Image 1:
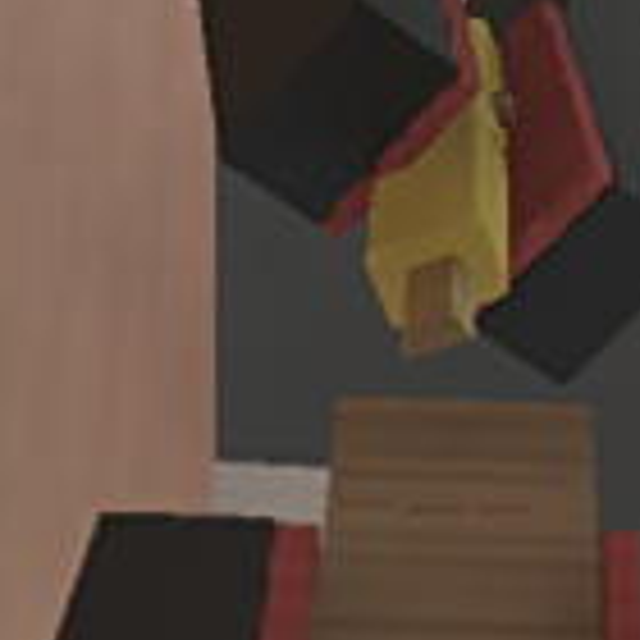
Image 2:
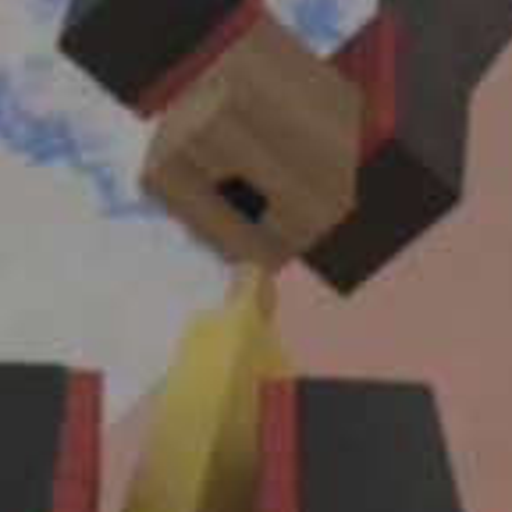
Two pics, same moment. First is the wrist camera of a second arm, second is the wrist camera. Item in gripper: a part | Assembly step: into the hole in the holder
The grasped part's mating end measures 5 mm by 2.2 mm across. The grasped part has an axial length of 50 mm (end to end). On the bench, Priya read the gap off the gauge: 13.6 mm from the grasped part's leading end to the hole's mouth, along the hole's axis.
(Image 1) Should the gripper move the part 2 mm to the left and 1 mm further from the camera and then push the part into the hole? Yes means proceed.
No. That move goes the wrong way. Swing the part's back end 6.9 degrees nearer to the camera, pivoting on its leading end. Turn it 21.3 degrees anticlockwise, as seen from its back end. Shift the part 2 mm to the right and 1 mm further from the camera. Then guide it straight in.
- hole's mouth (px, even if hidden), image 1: [461, 482]
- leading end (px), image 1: [433, 335]
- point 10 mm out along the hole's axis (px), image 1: [464, 386]
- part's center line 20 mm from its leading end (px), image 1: [440, 209]
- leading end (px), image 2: [259, 282]
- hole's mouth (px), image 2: [243, 197]
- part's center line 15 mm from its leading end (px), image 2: [226, 399]
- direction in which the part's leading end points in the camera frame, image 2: [0.19, -0.49, 0.85]
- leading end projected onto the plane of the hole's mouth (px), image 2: [272, 202]
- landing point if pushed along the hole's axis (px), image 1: [427, 462]

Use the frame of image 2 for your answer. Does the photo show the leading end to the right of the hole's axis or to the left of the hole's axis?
right
